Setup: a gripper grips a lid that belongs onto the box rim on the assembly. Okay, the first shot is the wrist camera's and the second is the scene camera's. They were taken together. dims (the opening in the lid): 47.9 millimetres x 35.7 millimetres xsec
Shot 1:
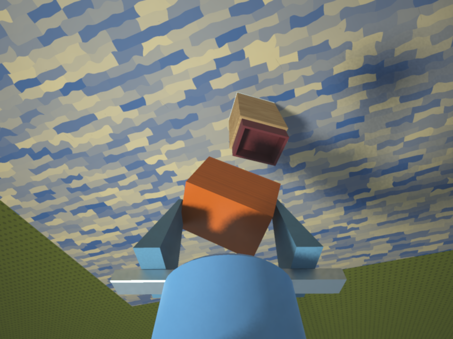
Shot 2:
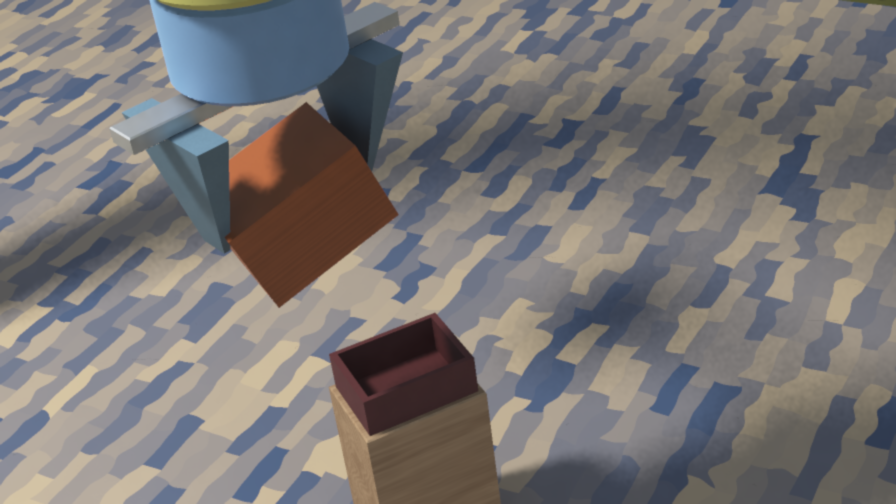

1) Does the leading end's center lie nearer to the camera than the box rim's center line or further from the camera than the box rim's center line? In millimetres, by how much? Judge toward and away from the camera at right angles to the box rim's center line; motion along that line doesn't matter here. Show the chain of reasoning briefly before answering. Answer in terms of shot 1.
Shot 1: leading end at (236, 191), box rim at (260, 146)
Shot 2: leading end at (315, 236), box rim at (400, 355)
Let g be the gap along the axis, d the offset away from shot 1's camera, and s the offset to the right in shot 1
s ≈ -24.5 mm
In shot 1 it looks 26.5 mm out along the axis: 0.5 g + 0.86 d + 0.1 s = 26.5
In shot 2 it looks 45.9 mm out along the axis: 0.78 g - 0.44 d + 0.44 s = 45.9
Solving: g = 69.0 mm, d = -6.5 mm
So: 6.5 mm nearer

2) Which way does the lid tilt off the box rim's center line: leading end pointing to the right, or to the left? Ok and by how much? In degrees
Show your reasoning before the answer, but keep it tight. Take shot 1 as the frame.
Leading end at (236, 191)
30 mm back along its center line: (222, 218)
If it were straight, that would be at (238, 223)
The difference has a component of 15.0 px to the left
At about 1.64 px/mm, that's 15.0 / 1.64 = 9.1 mm
Its tail end leans asin(9.1 / 30) = 18° that way, so its leading end points to the right
So: 18° right

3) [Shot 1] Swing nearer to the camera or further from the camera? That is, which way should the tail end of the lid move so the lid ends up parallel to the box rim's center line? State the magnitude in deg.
8° further

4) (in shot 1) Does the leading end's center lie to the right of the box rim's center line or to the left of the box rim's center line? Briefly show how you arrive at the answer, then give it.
Leading end at (236, 191), box rim at (260, 146)
Gap along the axis ≈ 68.8 mm
Pushed straight on, it lands at (234, 145)
Its miss has a component of 25.3 px to the left
Scale that way ≈ 1.03 px/mm
Offset = 25.3 / 1.03 = 24.6 mm
So: Left

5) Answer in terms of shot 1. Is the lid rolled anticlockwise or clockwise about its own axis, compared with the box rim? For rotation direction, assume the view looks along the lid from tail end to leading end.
Anticlockwise

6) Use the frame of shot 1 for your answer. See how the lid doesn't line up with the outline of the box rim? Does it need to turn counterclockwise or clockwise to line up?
clockwise

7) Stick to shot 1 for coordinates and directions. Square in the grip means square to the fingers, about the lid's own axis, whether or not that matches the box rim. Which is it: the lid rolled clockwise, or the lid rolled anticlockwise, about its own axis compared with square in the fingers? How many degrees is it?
14° clockwise

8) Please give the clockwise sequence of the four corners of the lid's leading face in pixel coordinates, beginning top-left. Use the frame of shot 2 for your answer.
(236, 256), (349, 169), (399, 215), (279, 308)

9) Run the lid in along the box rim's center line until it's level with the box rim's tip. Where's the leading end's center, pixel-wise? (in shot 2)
(346, 386)
